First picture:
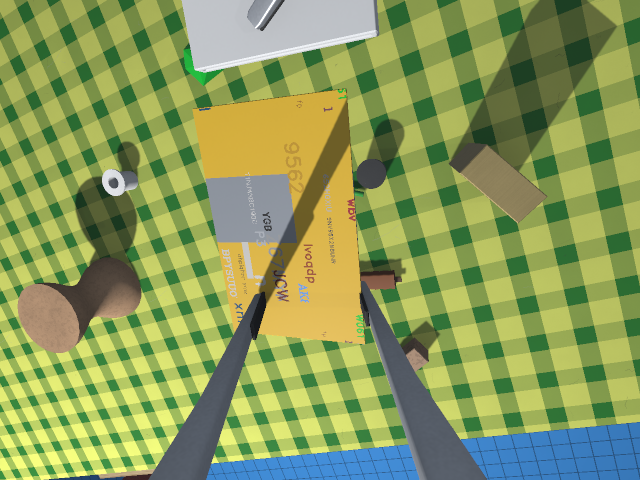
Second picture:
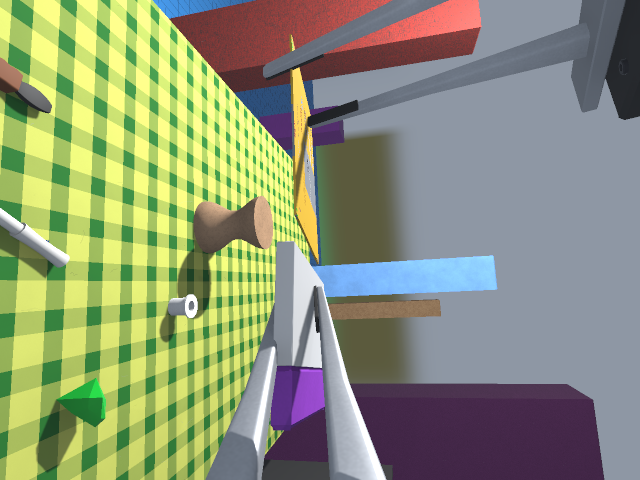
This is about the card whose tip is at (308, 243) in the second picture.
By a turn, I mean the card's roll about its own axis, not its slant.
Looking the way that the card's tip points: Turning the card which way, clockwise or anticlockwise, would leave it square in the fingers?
clockwise
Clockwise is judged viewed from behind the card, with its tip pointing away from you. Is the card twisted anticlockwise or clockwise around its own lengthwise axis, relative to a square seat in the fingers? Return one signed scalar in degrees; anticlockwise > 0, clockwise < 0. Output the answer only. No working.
20
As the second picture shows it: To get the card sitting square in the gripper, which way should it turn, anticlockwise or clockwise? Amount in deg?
anticlockwise, 20 deg
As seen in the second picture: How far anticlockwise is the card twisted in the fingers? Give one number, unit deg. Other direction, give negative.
-20
